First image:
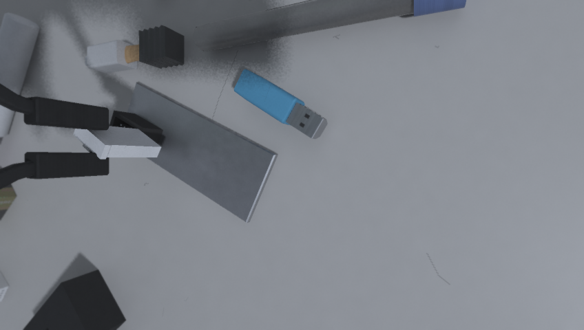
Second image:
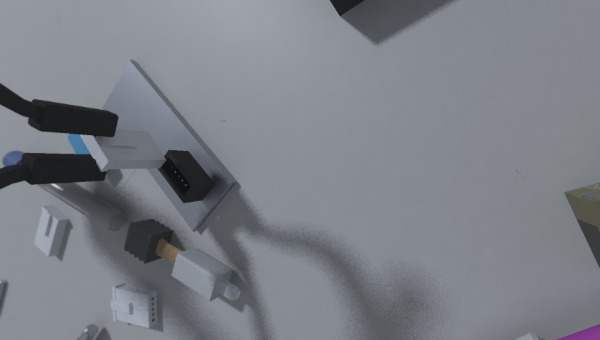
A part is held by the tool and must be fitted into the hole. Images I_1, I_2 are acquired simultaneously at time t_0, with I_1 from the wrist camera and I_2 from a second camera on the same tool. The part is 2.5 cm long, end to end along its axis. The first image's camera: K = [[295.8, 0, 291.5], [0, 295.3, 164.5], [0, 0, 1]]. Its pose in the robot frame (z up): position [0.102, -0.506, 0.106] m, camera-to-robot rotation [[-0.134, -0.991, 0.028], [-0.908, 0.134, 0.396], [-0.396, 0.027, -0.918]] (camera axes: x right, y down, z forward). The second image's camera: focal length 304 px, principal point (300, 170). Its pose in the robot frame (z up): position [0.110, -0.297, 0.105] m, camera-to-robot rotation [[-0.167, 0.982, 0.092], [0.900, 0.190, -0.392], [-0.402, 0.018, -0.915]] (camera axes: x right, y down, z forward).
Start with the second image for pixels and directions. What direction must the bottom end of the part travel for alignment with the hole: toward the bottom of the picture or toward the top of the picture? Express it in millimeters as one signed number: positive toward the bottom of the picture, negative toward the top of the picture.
+10.7
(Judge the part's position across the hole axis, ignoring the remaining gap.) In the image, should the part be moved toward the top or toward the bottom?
Bottom
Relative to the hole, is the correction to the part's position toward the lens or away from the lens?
Toward the lens
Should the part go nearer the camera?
Yes
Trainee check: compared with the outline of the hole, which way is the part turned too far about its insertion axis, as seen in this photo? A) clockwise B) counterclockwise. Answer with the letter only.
A
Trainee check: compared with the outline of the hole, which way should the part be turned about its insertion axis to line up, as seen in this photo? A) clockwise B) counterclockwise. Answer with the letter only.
B
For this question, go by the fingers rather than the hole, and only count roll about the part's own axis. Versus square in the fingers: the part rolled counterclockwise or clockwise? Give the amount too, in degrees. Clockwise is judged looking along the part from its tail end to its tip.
30° clockwise
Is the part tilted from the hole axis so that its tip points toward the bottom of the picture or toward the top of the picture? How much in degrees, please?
0°
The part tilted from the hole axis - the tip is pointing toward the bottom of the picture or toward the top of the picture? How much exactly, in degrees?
0°
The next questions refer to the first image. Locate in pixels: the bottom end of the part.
(148, 142)
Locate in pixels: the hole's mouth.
(124, 129)
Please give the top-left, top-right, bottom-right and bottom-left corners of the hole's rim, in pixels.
(115, 116), (138, 130), (134, 142), (111, 127)
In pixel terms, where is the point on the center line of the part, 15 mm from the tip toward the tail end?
(114, 141)
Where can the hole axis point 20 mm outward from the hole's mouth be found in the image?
(77, 124)
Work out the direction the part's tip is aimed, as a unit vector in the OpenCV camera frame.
[0.40, -0.02, 0.92]
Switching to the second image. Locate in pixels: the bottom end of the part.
(154, 149)
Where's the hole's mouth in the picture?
(175, 176)
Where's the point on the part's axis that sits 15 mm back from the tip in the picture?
(120, 148)
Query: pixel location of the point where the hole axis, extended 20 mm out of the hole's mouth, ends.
(130, 178)
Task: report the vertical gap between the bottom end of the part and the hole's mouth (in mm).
0.2
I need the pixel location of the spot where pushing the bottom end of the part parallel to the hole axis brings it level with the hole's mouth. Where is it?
(154, 149)
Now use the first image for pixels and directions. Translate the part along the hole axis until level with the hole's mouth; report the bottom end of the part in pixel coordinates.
(148, 143)
